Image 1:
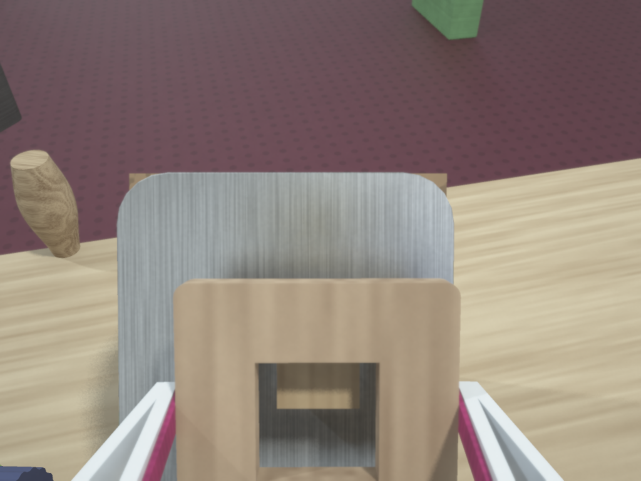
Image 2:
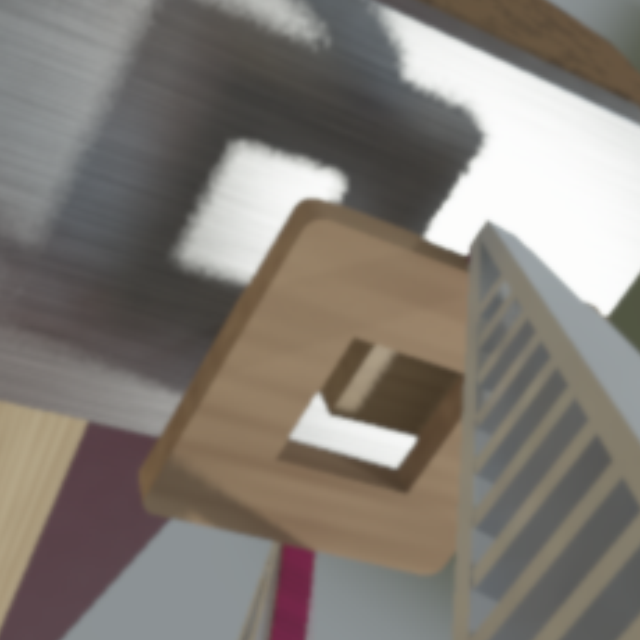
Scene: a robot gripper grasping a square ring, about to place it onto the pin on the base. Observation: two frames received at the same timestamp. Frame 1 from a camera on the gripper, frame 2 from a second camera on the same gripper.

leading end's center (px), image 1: (317, 410)
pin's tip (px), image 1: (318, 367)
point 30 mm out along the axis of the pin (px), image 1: (318, 425)
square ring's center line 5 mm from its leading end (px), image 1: (317, 422)
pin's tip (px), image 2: (401, 387)
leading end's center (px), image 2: (371, 393)
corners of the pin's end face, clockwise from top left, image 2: (384, 331), (474, 358), (417, 438), (328, 416)
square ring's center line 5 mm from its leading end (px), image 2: (380, 417)
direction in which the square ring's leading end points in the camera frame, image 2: [-0.25, -0.62, 0.74]
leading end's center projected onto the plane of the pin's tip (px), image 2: (362, 375)
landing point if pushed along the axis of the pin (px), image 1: (317, 403)
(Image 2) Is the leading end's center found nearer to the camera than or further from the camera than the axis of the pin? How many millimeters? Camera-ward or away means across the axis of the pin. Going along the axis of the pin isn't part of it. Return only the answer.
5 mm nearer
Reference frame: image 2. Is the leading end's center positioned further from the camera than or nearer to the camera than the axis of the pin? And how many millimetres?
5 mm nearer
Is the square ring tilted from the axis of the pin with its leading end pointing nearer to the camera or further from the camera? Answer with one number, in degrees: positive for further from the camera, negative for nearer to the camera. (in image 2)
2
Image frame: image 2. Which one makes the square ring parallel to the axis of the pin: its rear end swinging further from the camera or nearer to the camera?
further
